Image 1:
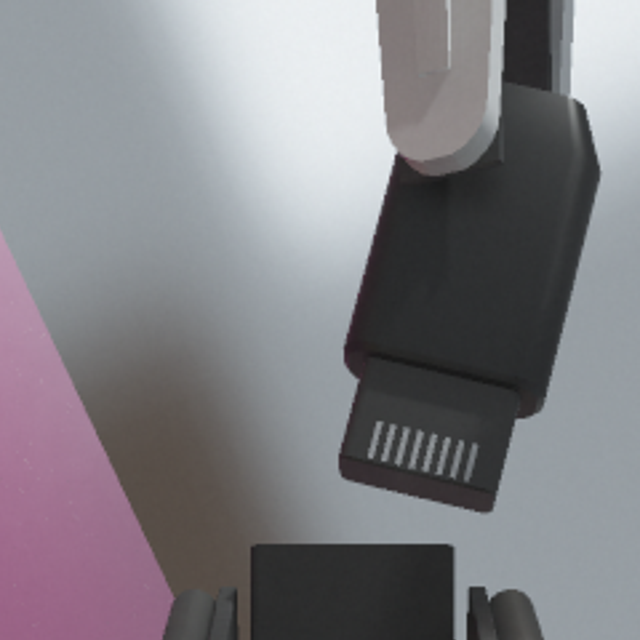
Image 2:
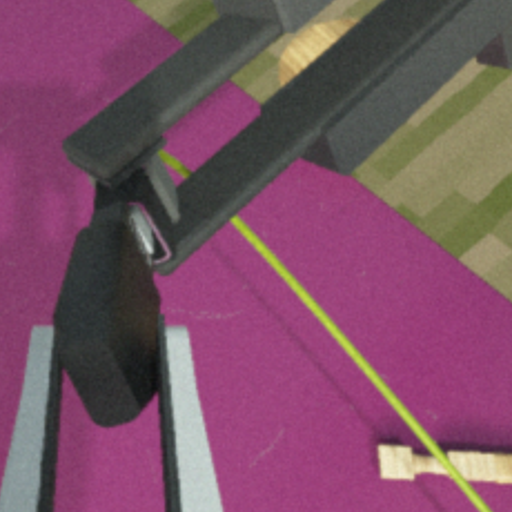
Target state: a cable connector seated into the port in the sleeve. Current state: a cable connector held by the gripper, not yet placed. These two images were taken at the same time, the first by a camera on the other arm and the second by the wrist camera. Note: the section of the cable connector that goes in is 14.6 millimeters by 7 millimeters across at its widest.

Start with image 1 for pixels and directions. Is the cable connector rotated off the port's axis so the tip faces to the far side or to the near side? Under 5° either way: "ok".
ok
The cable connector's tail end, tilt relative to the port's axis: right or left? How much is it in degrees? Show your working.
Tip at [415, 486]
30 mm back along its center line: [493, 185]
If it were straight, that would be at [413, 178]
The difference has a component of 79.9 px right
At about 10.71 px/mm, that's 79.9 / 10.71 = 7.5 mm
Its tail end leans asin(7.5 / 30) = 14° that way, so its tip points left
Final answer: Right, 14°
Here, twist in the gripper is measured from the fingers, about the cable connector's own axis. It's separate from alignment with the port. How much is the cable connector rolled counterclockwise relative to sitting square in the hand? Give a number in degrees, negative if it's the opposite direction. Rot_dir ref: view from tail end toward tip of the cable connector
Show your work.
Across its tip, its midline runs from [338, 468] to [494, 505]
Square in the fingers, that would run from [345, 479] to [489, 494]
So it's rolled about 24° counterclockwise
Final answer: 24
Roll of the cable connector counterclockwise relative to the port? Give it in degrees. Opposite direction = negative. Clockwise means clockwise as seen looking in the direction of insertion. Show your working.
Across its tip, its midline runs from [338, 468] to [494, 505]
Matched to the port, that would run from [338, 467] to [494, 506]
So it's rolled about 1° clockwise
Final answer: -1
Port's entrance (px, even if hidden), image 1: [352, 559]
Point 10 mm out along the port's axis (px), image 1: [352, 452]
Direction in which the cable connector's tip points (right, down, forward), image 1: [-0.25, 0.96, -0.14]
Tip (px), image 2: [123, 240]
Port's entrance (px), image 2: [136, 236]
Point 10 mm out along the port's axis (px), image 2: [137, 273]
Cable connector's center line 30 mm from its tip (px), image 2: [106, 343]
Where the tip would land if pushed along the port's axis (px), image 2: [122, 215]
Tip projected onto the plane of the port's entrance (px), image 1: [416, 559]
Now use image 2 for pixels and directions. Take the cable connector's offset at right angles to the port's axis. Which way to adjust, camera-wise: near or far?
Far.
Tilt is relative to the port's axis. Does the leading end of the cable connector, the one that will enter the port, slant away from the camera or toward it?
away
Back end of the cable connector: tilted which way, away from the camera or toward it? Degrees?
Toward the camera, 14°
